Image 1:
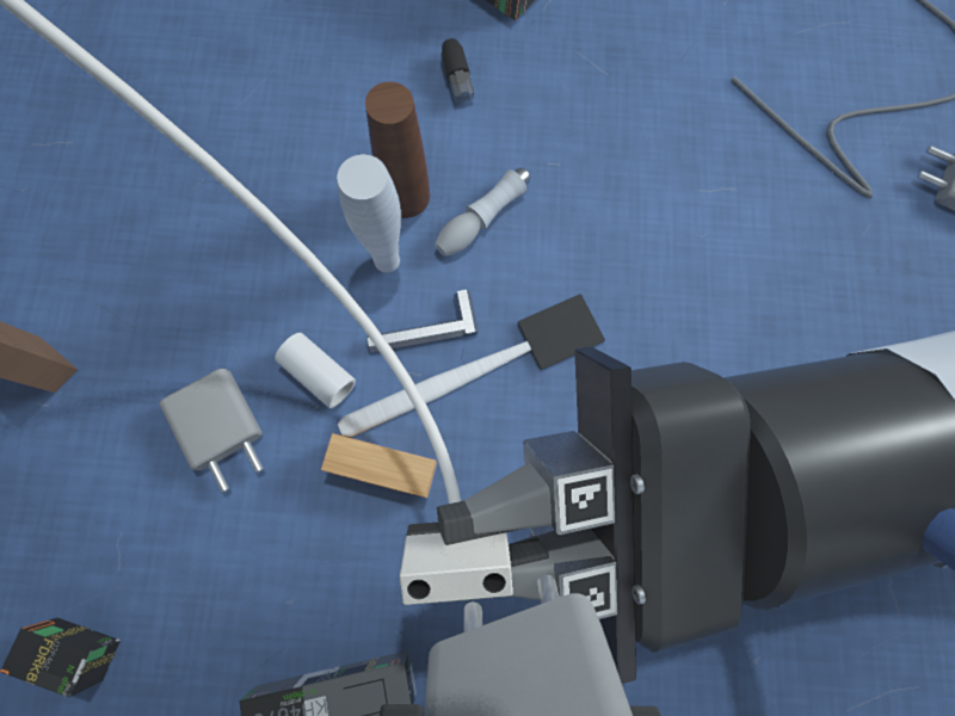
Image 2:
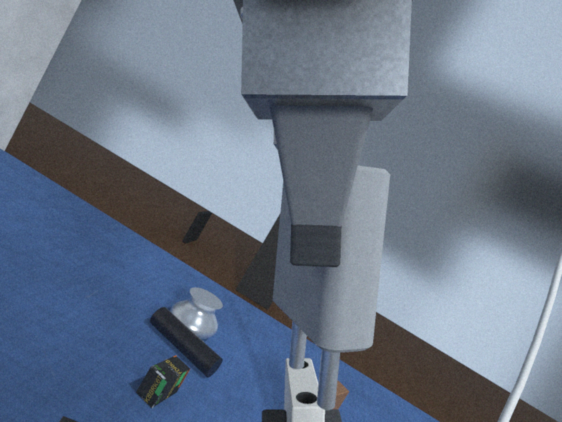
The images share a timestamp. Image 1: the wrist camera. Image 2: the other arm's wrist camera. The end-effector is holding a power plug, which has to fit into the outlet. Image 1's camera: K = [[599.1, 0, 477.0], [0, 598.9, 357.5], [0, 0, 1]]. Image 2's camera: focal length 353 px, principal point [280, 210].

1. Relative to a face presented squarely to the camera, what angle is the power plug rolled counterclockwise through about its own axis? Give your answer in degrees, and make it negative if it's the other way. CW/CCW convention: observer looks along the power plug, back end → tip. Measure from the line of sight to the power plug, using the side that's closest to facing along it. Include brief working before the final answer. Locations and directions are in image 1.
Across its tip, its midline runs from [464, 611] to [554, 578]
Square to the camera, that would run from [461, 601] to [556, 589]
So it's rolled about 15° counterclockwise
Answer: 15
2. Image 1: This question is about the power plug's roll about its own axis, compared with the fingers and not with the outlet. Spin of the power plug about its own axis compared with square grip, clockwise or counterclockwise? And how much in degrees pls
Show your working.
Across its tip, its midline runs from [464, 611] to [554, 578]
Square in the fingers, that would run from [461, 594] to [556, 596]
So it's rolled about 24° counterclockwise
Answer: 24° counterclockwise
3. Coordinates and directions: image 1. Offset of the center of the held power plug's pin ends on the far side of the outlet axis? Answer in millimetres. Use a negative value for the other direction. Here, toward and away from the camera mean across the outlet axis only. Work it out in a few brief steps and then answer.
Image 1: tip at [509, 595], outlet at [456, 586]
Image 2: tip at [309, 384], outlet at [302, 379]
Let g be the gap along the axis, d the offset away from image 1's camera, and s the offset to the right in image 1
s ≈ 12.9 mm
In image 1 it looks 2.0 mm out along the axis: 0.59 g + 0.81 d - 0.05 s = 2.0
In image 2 it looks -1.1 mm out along the axis: 0.88 g - 0.04 d - 0.47 s = -1.1
Solving: g = 5.6 mm, d = -0.8 mm
Answer: -0.8
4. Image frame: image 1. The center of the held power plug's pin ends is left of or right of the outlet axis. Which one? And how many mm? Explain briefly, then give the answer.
Tip at [509, 595], outlet at [456, 586]
Gap along the axis ≈ 5.6 mm
Pushed straight in, it lands at [507, 581]
Its miss has a component of 51.2 px right
Scale that way ≈ 3.98 px/mm
Offset = 51.2 / 3.98 = 12.9 mm
Answer: 12.9 mm right
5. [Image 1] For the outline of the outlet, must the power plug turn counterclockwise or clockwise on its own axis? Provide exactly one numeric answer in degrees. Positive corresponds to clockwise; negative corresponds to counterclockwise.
17
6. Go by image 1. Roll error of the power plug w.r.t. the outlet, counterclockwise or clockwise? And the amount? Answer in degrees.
17° counterclockwise
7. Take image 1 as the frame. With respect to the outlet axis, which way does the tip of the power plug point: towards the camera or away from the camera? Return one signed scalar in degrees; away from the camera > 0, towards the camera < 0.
4
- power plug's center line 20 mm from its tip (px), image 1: [516, 651]
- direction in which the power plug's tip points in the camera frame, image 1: [-0.02, -0.20, 0.98]
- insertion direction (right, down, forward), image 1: [-0.02, -0.26, 0.96]
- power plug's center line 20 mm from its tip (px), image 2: [316, 310]
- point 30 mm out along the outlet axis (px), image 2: [305, 281]
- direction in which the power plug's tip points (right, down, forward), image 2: [-0.09, 0.99, 0.05]
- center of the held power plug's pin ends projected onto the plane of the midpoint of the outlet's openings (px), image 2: [308, 405]
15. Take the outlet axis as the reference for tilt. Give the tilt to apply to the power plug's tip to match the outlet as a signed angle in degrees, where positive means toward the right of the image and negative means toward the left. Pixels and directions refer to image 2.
+4°
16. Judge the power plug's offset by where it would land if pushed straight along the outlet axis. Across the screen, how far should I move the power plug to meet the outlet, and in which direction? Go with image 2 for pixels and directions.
1.9 mm to the left
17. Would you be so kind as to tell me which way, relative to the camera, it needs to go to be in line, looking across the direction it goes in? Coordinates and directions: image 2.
Away from the camera
